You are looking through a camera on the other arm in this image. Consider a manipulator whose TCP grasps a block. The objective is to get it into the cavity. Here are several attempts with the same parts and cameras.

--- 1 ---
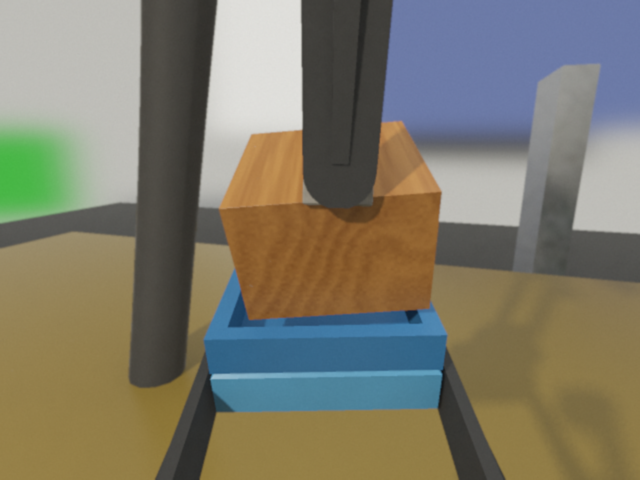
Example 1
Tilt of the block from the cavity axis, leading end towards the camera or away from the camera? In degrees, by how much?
11 deg away
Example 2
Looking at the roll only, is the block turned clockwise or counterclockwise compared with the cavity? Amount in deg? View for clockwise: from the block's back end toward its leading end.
1 deg clockwise
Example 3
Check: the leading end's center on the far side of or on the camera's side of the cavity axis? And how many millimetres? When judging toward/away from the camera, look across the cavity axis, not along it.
0 mm
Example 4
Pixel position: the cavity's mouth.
(323, 277)
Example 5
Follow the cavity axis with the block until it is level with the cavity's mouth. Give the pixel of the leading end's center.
(335, 276)

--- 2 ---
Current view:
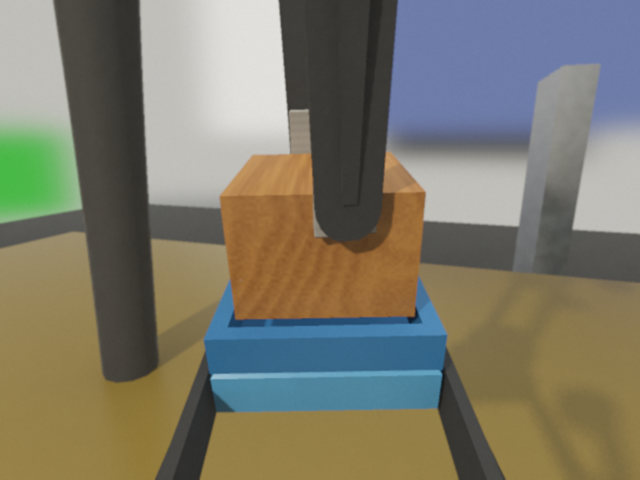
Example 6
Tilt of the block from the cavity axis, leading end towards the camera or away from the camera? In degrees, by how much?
0 deg
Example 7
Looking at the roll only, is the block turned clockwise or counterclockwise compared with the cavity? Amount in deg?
0 deg
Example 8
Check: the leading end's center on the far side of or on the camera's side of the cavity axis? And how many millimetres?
1 mm to the far side
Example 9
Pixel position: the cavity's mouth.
(323, 277)
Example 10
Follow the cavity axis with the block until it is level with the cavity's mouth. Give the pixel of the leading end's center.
(323, 275)

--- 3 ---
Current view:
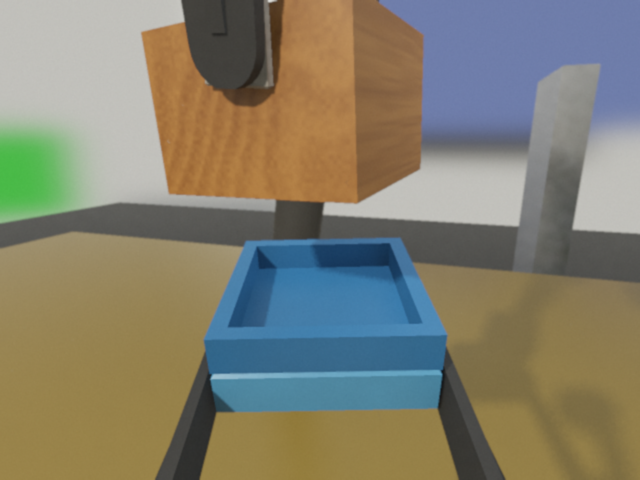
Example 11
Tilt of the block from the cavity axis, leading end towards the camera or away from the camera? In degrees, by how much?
7 deg towards
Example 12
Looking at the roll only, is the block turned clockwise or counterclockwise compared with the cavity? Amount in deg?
27 deg clockwise
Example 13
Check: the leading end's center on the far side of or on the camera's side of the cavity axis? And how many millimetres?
9 mm to the camera's side
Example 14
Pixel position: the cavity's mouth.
(323, 277)
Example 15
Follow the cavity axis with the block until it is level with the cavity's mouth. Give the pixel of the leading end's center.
(310, 294)

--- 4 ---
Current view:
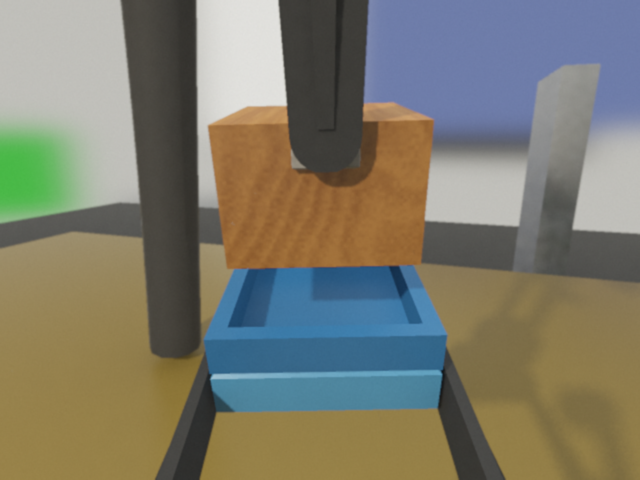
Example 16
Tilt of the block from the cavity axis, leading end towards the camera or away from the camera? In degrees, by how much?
0 deg
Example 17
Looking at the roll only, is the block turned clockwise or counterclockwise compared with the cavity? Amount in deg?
0 deg
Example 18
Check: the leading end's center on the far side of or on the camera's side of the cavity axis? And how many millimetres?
0 mm
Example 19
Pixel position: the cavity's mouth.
(323, 277)
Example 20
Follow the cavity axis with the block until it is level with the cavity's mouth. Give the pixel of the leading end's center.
(323, 277)

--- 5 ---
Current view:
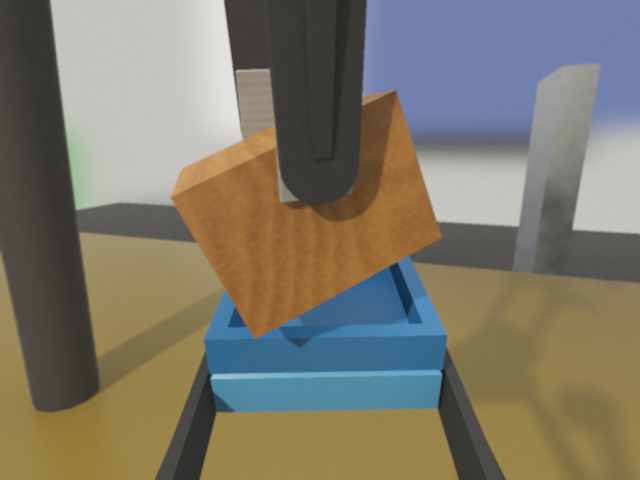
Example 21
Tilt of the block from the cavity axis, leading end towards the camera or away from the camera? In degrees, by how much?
0 deg
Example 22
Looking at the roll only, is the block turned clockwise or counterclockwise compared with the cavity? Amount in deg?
18 deg counterclockwise
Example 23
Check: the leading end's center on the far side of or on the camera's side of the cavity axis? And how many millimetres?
10 mm to the camera's side
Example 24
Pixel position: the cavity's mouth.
(323, 277)
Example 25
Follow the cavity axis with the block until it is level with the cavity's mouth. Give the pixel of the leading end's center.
(322, 296)

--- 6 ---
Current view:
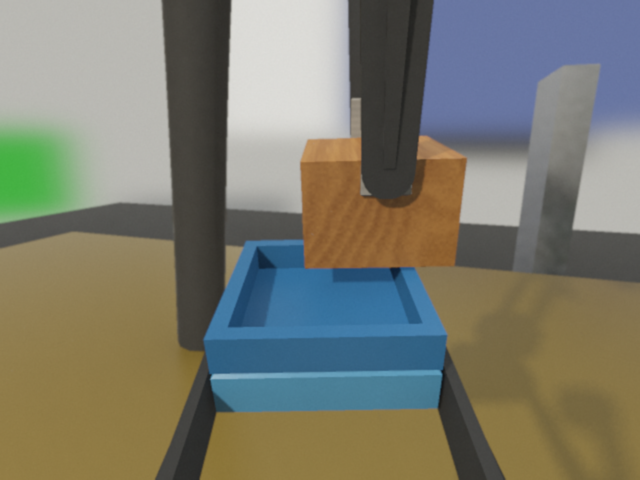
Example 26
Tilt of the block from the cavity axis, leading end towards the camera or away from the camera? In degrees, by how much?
1 deg towards
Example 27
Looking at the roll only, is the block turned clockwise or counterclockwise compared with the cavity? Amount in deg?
1 deg clockwise
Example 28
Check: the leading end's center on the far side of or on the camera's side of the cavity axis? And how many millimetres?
24 mm to the far side
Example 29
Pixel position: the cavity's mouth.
(323, 277)
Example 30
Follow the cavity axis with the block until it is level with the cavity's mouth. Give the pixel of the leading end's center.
(371, 244)
